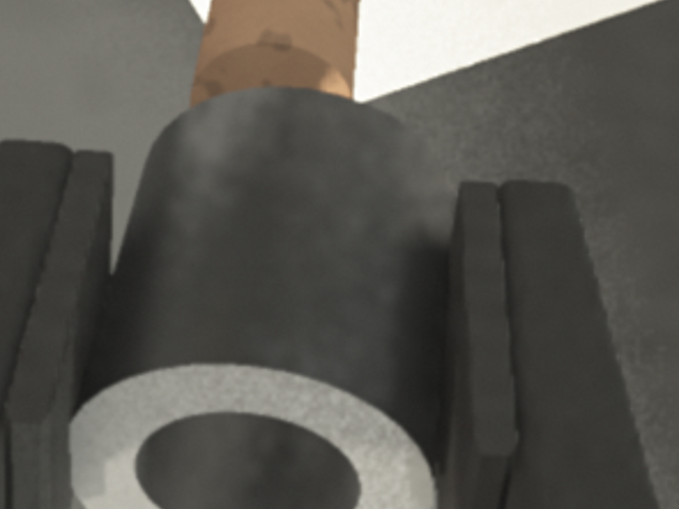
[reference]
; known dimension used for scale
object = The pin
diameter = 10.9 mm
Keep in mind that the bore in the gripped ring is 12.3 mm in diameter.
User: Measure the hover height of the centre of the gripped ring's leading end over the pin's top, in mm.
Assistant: 6
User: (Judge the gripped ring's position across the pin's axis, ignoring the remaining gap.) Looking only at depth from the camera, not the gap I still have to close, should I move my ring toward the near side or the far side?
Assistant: Toward the near side.
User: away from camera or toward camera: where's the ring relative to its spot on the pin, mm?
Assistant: away from camera, 2 mm
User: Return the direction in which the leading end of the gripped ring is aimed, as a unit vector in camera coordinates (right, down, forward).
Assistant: [0.07, -0.60, 0.80]
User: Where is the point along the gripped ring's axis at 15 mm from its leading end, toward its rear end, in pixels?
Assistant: [262, 396]
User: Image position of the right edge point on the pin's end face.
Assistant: [352, 117]
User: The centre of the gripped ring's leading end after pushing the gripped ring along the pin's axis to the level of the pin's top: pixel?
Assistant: [305, 136]
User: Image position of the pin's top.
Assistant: [271, 108]
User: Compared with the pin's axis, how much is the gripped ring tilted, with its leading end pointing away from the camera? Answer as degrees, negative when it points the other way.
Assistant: -6
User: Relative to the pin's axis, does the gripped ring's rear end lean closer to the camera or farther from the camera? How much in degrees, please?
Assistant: 6 deg farther
